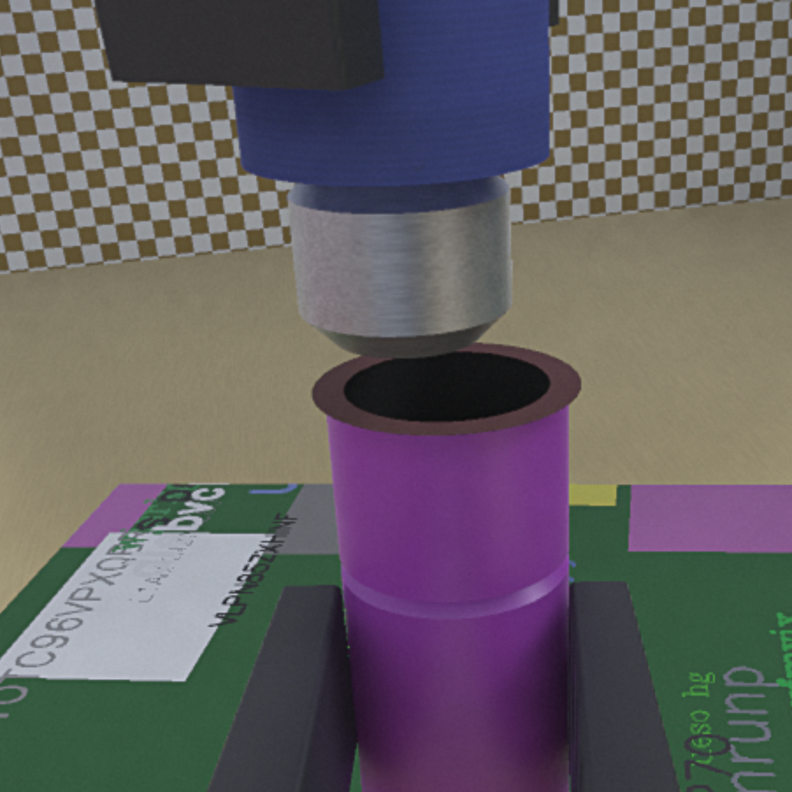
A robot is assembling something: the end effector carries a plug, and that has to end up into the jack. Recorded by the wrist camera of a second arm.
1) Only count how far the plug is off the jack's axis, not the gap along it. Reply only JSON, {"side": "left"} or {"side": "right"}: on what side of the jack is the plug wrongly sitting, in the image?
{"side": "left"}
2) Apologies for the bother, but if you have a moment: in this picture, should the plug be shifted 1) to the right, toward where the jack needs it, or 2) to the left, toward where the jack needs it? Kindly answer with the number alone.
1
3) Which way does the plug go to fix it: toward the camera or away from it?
Away from the camera, 1 mm.
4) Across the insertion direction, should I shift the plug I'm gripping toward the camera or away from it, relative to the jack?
I should shift it away from the camera.
